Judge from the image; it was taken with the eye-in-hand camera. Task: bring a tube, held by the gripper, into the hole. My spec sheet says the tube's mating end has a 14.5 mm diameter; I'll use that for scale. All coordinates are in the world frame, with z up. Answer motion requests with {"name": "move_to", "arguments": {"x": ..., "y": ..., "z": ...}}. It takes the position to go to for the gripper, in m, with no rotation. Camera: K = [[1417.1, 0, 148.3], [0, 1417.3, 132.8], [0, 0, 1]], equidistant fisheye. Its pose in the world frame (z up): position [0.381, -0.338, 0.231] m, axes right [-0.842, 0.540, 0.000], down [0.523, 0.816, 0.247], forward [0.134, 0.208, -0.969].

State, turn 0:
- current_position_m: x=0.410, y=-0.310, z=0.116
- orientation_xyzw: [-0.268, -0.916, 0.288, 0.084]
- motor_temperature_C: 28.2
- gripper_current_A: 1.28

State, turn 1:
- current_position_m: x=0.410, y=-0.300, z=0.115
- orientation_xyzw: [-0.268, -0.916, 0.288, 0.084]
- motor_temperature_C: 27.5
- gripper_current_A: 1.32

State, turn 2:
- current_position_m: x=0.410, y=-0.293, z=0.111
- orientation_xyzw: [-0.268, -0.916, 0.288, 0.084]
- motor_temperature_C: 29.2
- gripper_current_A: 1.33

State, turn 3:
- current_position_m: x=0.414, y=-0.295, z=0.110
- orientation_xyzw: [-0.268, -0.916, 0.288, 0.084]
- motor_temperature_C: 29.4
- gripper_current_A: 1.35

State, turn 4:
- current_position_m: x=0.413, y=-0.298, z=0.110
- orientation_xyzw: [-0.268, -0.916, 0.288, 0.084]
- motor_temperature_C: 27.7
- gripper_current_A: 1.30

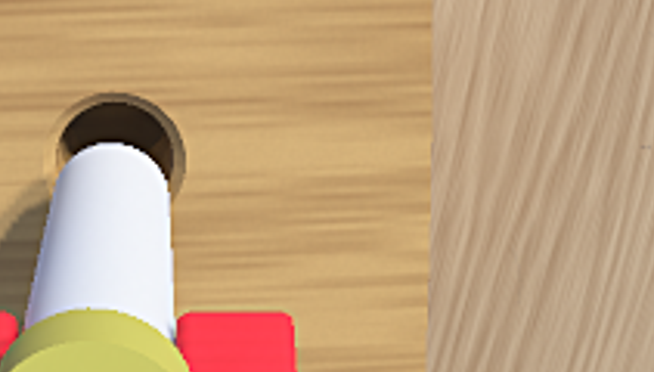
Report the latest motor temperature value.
27.7 C

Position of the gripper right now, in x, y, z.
x=0.413, y=-0.298, z=0.110
